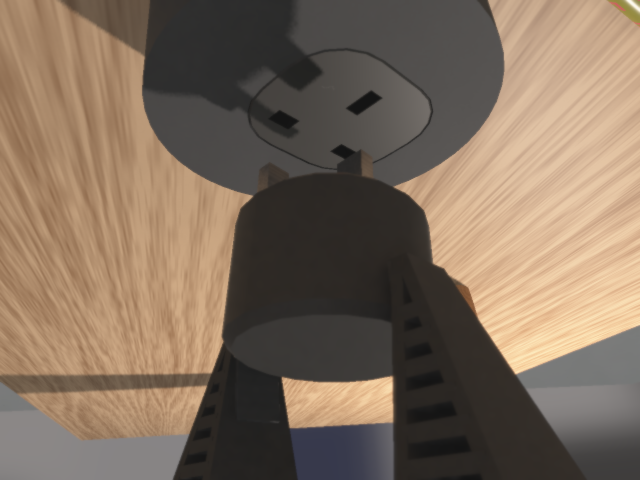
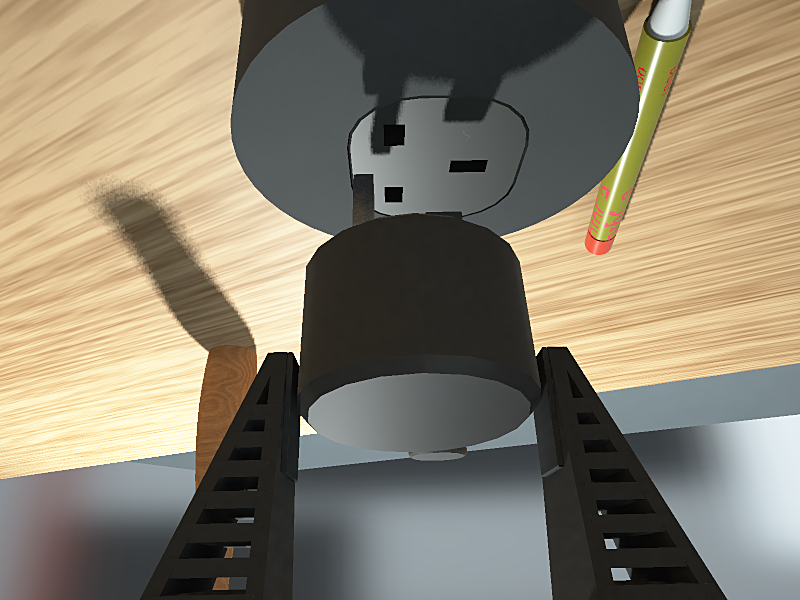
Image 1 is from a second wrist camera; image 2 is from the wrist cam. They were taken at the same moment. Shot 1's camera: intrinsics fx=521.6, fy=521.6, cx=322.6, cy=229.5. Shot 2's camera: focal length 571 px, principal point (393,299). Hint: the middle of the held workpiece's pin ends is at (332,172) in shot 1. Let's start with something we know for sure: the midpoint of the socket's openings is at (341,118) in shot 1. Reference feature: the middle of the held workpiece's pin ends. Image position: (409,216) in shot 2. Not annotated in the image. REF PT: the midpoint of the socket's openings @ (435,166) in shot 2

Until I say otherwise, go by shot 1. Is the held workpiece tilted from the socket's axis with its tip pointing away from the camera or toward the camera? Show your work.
Tip at (332,172)
30 mm back along its center line: (331,279)
If it were straight, that would be at (344,284)
The difference has a component of 5.0 px toward the camera
At about 1.63 px/mm, that's 5.0 / 1.63 = 3.1 mm
Its rear end leans asin(3.1 / 30) = 6° that way, so its tip points away from the camera
=> away
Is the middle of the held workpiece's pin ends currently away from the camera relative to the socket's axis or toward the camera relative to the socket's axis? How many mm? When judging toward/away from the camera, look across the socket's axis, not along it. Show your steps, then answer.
Shot 1: tip at (332,172), socket at (341,118)
Shot 2: tip at (409,216), socket at (435,166)
Let g be the gap along the axis, d the offset away from shot 1's camera, and s the offset to the right in shot 1
s ≈ -3.9 mm
In shot 1 it looks 12.8 mm out along the axis: 0.78 g + 0.62 d + 0.01 s = 12.8
In shot 2 it looks -6.6 mm across the axis (right is positive): -0.72 d + 0.69 s = -6.6
Solving: g = 12.1 mm, d = 5.4 mm
=> 5.4 mm away
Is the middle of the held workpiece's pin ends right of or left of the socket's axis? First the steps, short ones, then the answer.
Tip at (332,172), socket at (341,118)
Gap along the axis ≈ 12.2 mm
Pushed straight in, it lands at (328,133)
Its miss has a component of 15.1 px left
Scale that way ≈ 3.89 px/mm
Offset = 15.1 / 3.89 = 3.9 mm
=> left
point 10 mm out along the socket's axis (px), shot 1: (345,151)
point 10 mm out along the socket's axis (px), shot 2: (437,203)
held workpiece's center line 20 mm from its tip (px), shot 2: (412,292)
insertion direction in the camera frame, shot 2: [-0.02, -0.91, 0.40]
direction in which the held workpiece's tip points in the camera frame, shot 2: [-0.02, -0.85, 0.52]
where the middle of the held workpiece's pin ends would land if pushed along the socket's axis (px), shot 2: (407,171)
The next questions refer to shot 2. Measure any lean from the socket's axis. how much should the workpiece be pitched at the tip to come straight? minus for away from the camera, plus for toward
+8°
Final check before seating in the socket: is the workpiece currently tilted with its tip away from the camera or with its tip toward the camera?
It is tilted with its tip 8° away from the camera.
